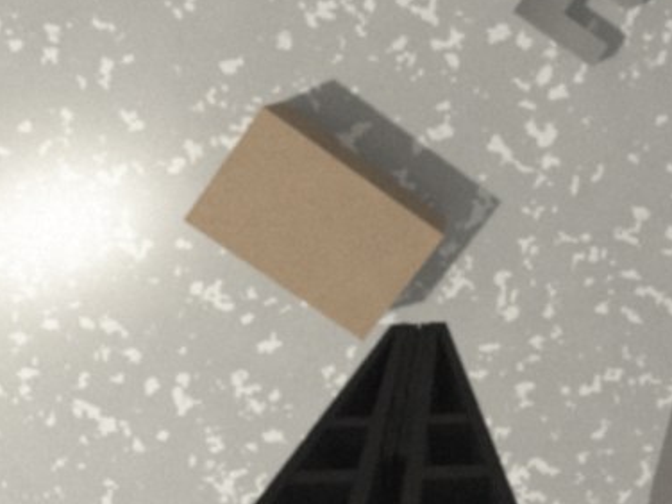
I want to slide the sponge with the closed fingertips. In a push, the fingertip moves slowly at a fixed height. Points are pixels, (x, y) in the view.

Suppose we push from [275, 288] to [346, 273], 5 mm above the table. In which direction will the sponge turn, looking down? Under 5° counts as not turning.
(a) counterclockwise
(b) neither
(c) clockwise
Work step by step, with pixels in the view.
In the view, it goes mostly right.
The center of mass is at [322, 219]. Projected to the push's height, it's at [326, 214].
The push's line passes below the center of mass.
Pushing right, below the center of mass, turns it counterclockwise.
Answer: a
